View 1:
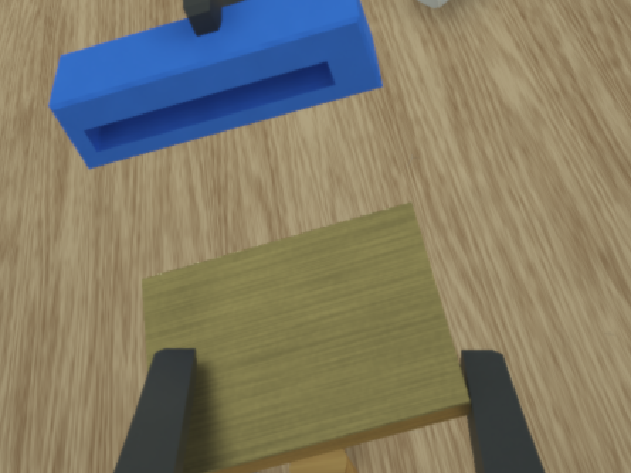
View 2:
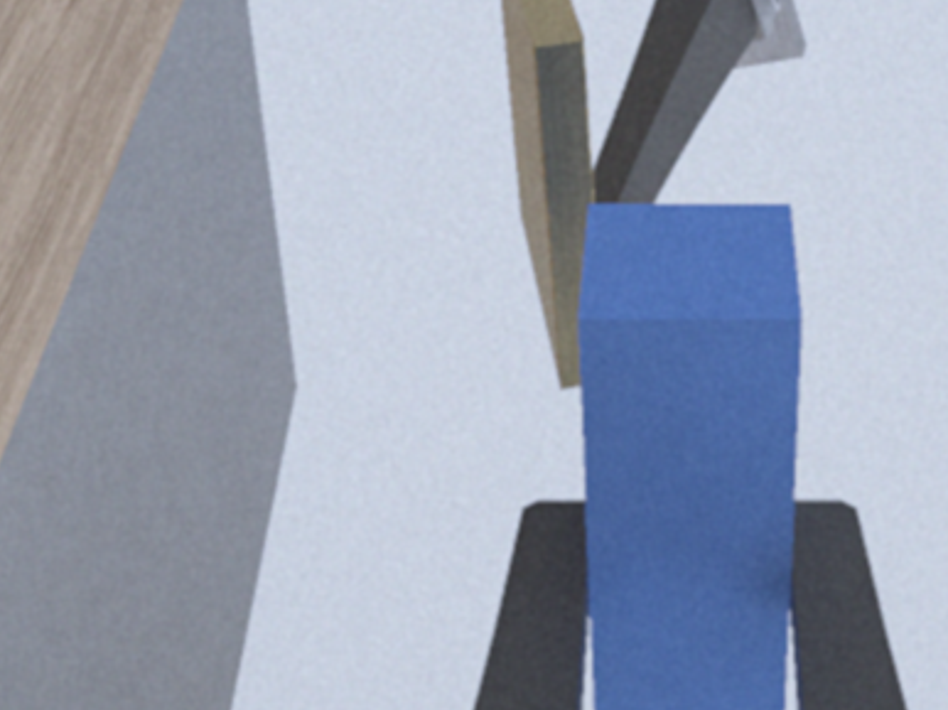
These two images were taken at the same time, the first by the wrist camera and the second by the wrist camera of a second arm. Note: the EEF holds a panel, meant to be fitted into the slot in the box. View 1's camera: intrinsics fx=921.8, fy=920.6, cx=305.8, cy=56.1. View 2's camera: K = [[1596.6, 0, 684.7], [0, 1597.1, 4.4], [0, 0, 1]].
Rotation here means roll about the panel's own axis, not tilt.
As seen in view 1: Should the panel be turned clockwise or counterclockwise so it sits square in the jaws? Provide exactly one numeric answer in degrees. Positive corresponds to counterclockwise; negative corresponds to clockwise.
-13

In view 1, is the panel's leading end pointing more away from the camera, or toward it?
Away

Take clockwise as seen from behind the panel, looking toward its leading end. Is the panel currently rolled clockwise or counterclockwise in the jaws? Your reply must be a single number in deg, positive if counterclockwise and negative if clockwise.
13

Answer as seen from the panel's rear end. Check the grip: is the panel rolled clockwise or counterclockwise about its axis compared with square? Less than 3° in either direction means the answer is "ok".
Counterclockwise

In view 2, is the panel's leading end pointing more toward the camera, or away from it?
Toward
